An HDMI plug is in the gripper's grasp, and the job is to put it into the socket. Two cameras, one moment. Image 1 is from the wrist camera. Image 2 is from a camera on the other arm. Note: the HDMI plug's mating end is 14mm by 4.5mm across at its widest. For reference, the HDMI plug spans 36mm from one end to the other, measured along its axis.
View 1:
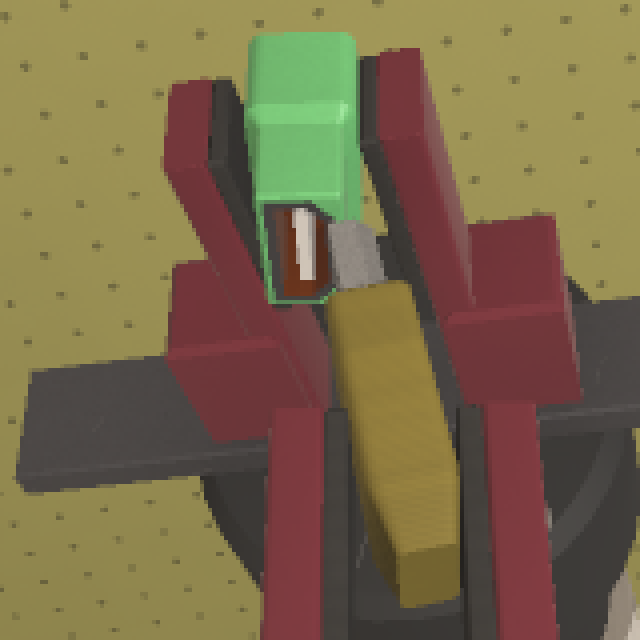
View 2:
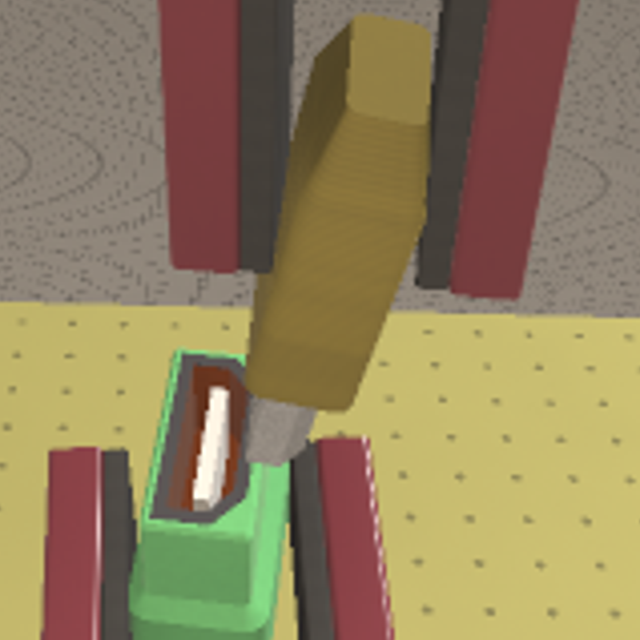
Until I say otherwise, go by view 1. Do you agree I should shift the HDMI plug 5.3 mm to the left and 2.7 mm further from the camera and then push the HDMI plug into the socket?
No. Tilt the HDMI plug's tail end 10° to the left, pivoting on its tip. Then make that move, and guide it straight in.
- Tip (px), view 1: [354, 261]
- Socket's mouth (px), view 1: [303, 253]
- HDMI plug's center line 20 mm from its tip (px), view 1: [392, 425]
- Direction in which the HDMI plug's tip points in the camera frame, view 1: [-0.20, -0.72, 0.67]
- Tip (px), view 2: [280, 397]
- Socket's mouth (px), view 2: [210, 436]
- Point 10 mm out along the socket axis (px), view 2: [208, 359]
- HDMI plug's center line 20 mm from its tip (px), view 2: [335, 231]
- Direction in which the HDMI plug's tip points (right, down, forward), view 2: [-0.15, 0.69, 0.71]
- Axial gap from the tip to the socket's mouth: 3.2 mm
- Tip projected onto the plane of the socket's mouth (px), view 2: [279, 420]
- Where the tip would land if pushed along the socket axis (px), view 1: [353, 237]

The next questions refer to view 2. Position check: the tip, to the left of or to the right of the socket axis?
Right

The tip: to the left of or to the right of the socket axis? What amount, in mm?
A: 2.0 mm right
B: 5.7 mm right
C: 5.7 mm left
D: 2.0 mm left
B

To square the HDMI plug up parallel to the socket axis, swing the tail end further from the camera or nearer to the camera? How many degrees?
1° further
